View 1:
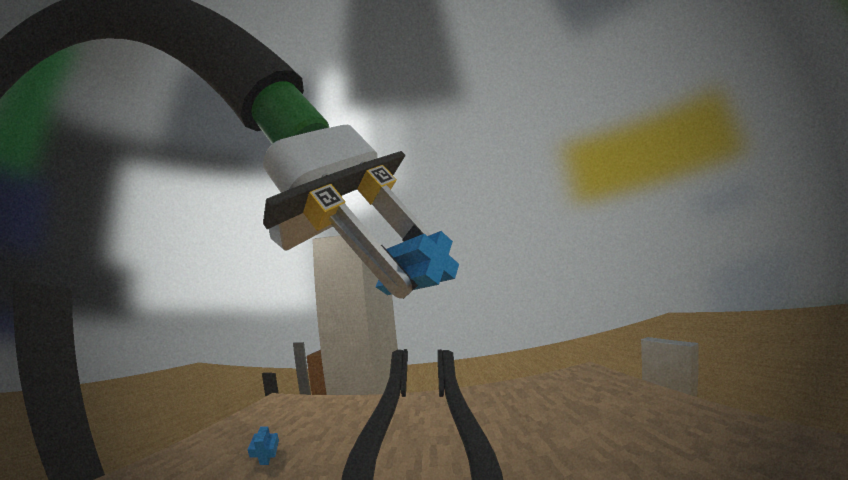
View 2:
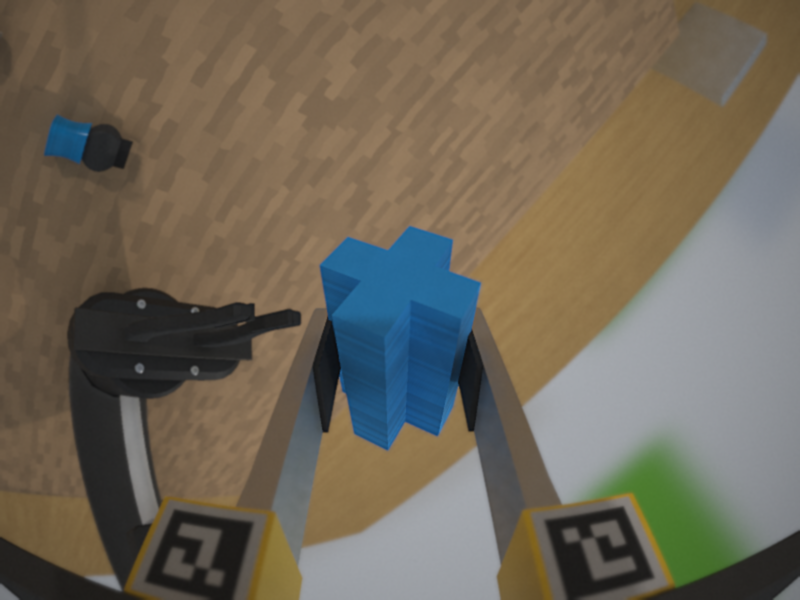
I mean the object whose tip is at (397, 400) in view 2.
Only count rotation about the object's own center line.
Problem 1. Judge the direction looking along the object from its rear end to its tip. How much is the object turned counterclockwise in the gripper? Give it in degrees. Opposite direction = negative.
-28
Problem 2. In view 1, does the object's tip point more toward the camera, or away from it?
Toward
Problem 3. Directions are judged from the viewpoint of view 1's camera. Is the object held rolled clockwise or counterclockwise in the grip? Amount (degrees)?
Counterclockwise, 28 degrees
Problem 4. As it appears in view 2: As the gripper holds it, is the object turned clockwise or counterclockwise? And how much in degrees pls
Clockwise, 28 degrees
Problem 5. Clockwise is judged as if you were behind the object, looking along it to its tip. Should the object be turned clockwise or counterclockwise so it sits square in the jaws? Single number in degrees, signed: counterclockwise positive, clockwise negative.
+28
